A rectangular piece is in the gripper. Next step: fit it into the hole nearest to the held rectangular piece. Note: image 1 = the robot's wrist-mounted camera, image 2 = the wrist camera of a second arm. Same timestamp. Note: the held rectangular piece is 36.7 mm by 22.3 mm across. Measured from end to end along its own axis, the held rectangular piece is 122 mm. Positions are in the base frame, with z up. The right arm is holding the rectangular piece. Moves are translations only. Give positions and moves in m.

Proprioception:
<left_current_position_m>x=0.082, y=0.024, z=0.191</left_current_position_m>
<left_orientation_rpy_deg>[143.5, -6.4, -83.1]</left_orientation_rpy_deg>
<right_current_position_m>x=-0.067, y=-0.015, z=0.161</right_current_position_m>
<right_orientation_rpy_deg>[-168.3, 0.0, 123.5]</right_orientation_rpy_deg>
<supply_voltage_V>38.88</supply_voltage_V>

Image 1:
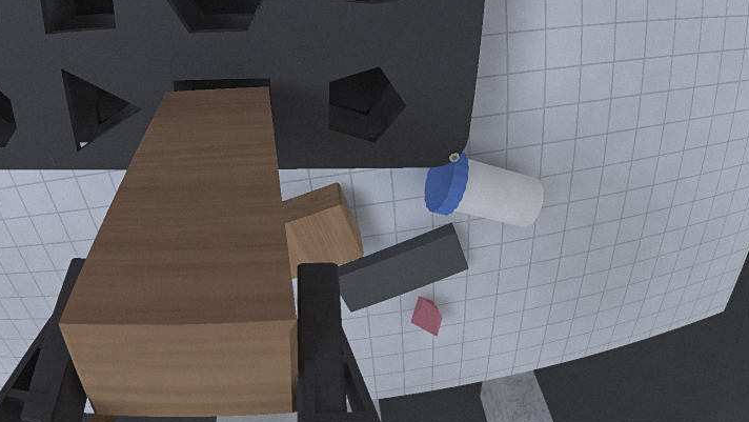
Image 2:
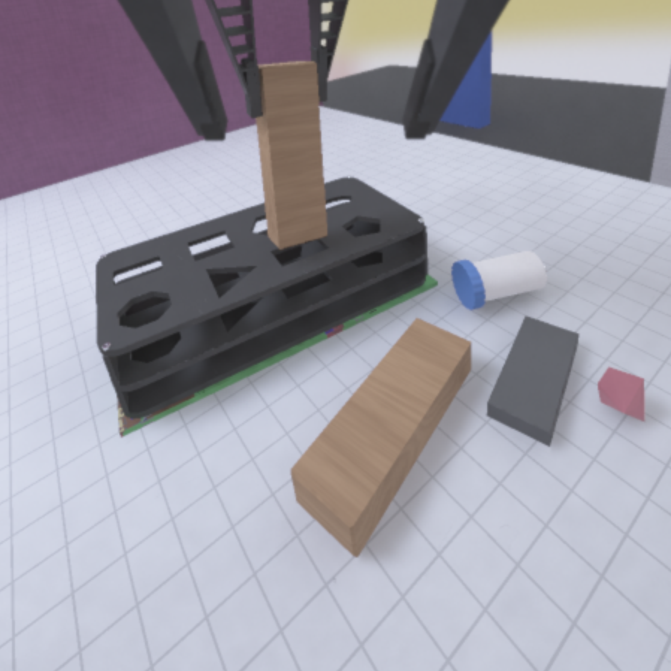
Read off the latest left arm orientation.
[143.5, -6.4, -83.1]
